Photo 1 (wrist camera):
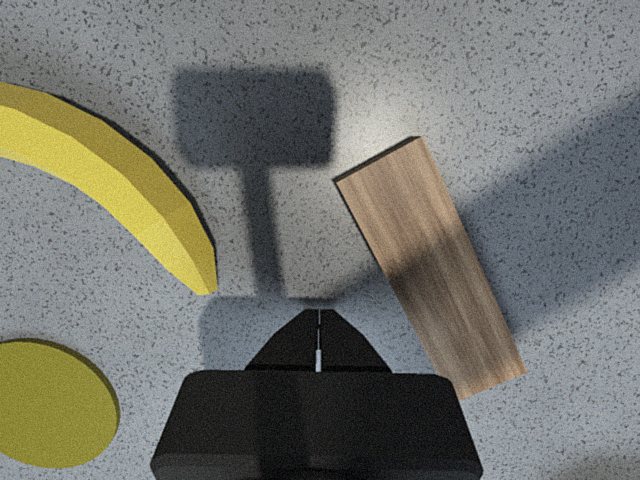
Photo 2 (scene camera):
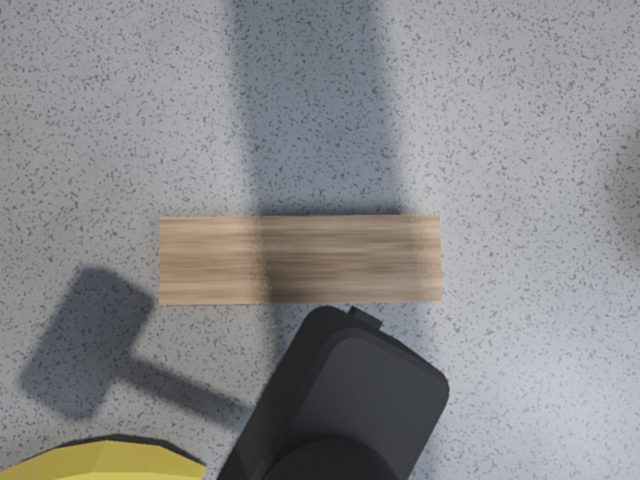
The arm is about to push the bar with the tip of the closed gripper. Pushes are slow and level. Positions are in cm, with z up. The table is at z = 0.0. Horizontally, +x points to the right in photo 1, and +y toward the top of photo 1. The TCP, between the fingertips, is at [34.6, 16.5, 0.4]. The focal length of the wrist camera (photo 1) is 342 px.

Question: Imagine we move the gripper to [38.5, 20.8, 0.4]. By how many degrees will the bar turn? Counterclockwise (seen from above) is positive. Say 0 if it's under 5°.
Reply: -24
